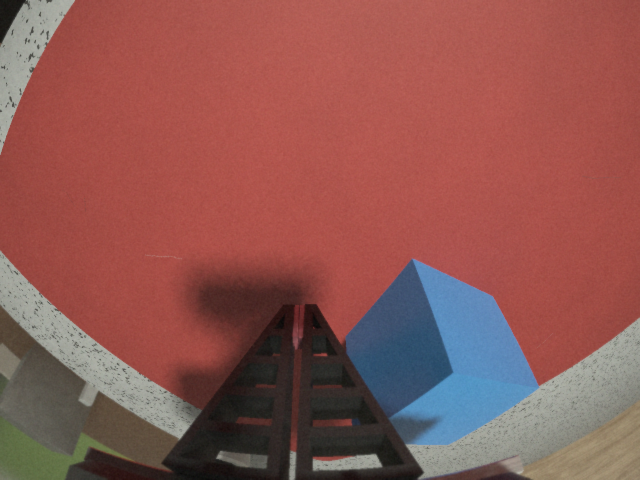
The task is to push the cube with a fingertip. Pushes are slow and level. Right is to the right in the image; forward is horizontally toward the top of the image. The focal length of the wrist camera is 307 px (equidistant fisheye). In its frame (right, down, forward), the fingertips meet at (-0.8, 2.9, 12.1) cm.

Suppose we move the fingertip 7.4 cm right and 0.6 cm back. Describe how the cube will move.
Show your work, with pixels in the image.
The push goes from (300, 310) to (467, 314).
In the image, it goes mostly right.
The center of mass is at (435, 363). Projected to the push's height, it's at (431, 351).
The push's line passes above the center of mass.
Pushing right, above the center of mass, turns it clockwise.
Answer: It slides, and turns clockwise by about 50° (seen from above).

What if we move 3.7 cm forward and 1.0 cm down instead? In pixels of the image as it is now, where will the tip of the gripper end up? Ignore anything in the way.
(297, 218)
